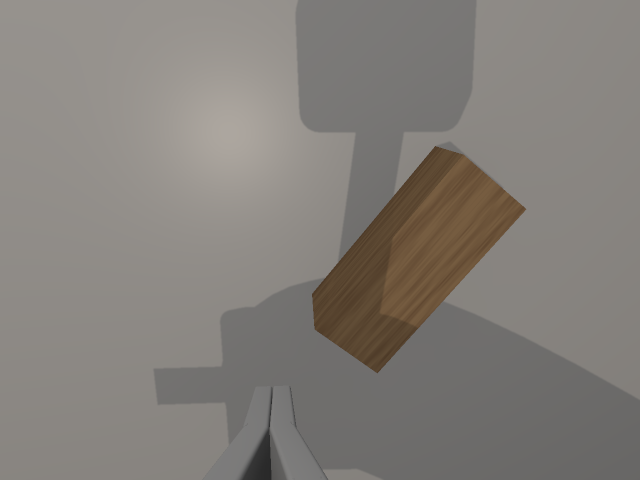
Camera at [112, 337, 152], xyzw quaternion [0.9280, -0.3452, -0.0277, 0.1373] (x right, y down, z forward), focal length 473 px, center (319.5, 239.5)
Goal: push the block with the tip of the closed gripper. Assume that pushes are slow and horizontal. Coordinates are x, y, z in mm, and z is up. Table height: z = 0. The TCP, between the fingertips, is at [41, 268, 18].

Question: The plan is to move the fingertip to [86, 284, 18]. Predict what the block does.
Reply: It slides, and turns clockwise by about 15° (seen from above).

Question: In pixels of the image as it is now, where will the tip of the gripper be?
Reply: [348, 300]

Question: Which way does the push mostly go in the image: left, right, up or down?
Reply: up
